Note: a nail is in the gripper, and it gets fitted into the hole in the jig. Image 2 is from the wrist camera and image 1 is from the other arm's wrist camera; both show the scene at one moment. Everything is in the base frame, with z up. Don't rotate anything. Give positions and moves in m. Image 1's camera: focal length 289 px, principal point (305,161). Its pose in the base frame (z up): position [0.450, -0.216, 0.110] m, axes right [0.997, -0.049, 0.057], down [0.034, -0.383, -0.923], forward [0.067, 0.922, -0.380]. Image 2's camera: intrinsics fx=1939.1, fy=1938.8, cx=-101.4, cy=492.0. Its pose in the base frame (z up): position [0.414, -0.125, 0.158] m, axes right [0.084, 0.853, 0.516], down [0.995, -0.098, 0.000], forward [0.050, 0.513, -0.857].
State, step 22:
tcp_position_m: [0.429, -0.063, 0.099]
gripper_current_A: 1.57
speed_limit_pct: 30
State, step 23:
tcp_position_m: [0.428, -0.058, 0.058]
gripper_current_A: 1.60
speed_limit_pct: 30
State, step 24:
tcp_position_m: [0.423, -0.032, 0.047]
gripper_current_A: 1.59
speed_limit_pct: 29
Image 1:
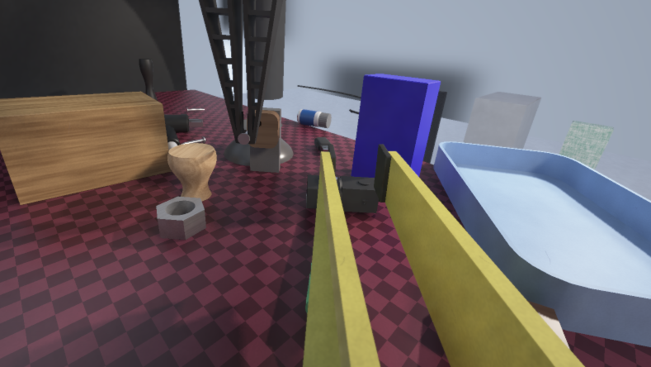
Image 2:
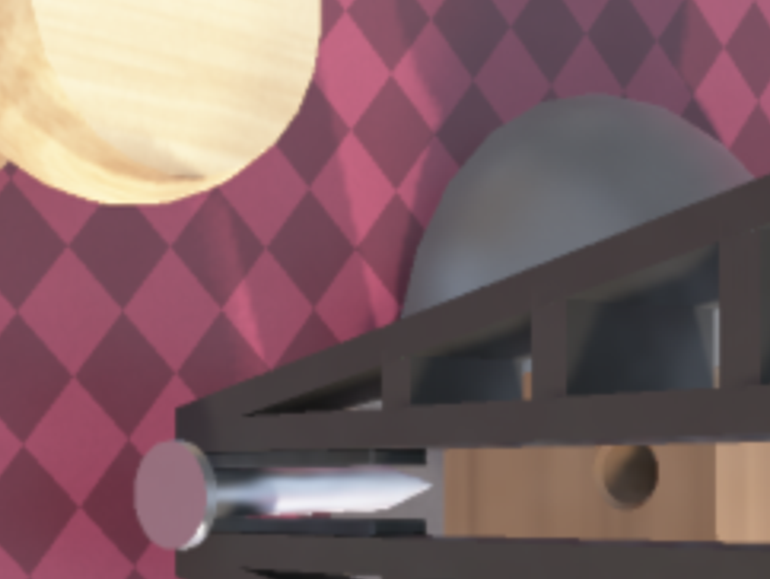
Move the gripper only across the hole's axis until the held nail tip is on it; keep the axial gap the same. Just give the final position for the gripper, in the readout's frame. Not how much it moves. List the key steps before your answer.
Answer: Now at [0.423, -0.032, 0.047]
Move by [-0.001, 0.000, -0.003]
x: 0.423 - 0.001 = 0.422
y: -0.032 + 0.000 = -0.032
z: 0.047 - 0.003 = 0.044
So: [0.422, -0.032, 0.044]
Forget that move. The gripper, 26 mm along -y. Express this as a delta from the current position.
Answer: [0.000, -0.026, 0.000]
